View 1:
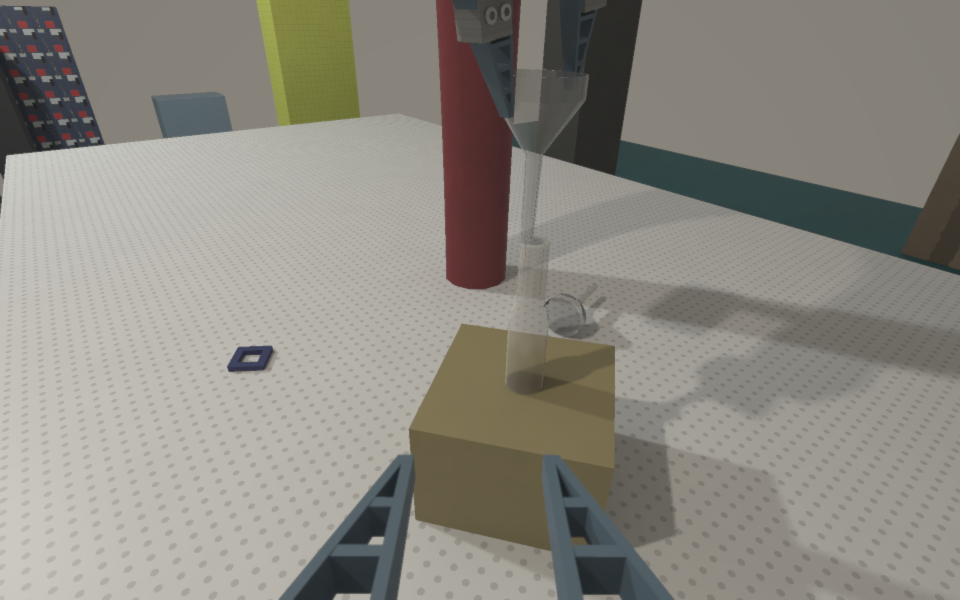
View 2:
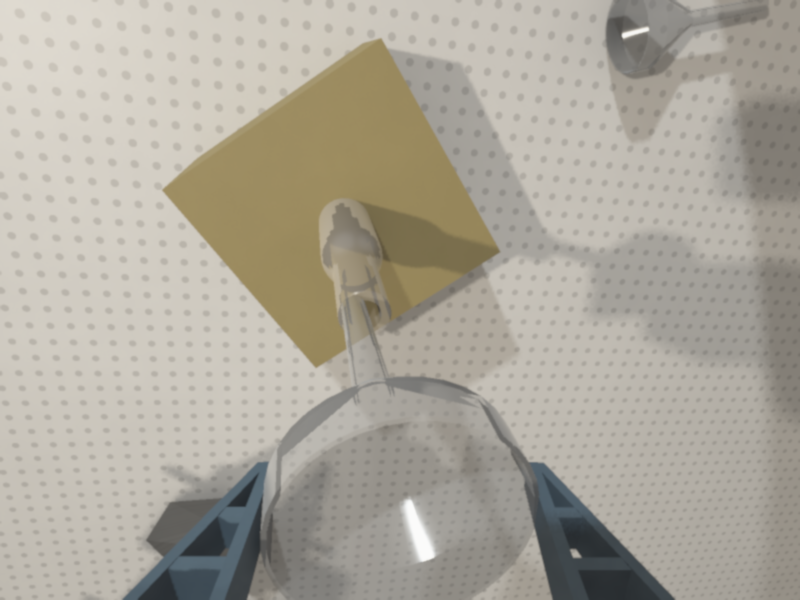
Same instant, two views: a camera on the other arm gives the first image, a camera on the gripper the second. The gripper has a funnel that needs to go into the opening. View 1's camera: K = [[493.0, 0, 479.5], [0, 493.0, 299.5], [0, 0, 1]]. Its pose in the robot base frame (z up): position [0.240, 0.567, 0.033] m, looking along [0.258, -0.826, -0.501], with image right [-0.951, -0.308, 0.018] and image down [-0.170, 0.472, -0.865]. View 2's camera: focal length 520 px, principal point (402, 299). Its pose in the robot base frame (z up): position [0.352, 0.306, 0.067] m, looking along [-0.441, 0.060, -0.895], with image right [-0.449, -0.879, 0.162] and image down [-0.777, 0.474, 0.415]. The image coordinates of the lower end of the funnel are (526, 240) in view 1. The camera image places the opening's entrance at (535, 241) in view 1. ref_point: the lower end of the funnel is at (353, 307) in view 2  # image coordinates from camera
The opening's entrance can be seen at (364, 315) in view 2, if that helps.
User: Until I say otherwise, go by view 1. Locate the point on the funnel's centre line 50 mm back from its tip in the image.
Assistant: (534, 142)
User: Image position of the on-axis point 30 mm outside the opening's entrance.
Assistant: (539, 185)
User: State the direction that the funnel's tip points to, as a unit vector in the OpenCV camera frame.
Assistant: [-0.03, 0.87, 0.49]
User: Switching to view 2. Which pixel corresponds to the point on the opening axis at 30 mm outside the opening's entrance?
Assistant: (377, 370)
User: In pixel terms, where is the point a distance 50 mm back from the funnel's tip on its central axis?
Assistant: (377, 410)
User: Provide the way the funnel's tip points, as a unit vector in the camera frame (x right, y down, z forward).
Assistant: [-0.18, -0.41, 0.89]
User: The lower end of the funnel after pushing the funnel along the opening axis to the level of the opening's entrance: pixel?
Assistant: (353, 306)
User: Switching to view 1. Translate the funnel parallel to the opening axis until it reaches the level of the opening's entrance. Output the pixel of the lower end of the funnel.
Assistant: (526, 241)
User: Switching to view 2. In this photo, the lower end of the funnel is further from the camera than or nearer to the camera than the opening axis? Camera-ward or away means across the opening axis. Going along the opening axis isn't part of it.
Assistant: Nearer
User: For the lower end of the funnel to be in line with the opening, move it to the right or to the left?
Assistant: Right
